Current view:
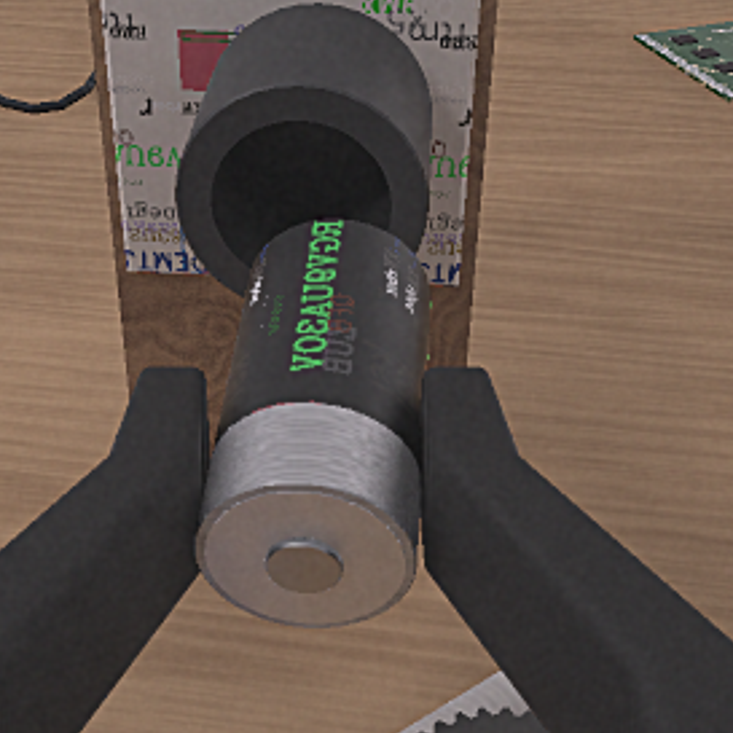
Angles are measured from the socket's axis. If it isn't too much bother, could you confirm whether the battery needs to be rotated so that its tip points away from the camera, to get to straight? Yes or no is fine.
Yes
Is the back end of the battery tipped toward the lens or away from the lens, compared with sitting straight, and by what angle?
Away from the lens, 7°
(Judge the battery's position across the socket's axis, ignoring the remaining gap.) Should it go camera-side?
Yes.
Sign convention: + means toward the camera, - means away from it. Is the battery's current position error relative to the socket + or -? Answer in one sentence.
The error is -.
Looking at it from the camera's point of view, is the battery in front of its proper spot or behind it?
behind
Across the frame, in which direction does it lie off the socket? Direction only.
right
